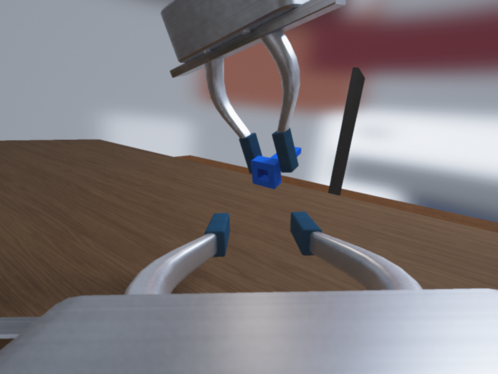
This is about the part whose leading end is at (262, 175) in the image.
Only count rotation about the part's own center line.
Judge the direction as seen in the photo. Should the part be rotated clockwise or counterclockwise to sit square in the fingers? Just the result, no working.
counterclockwise
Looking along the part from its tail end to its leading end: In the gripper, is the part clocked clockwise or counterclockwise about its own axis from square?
counterclockwise
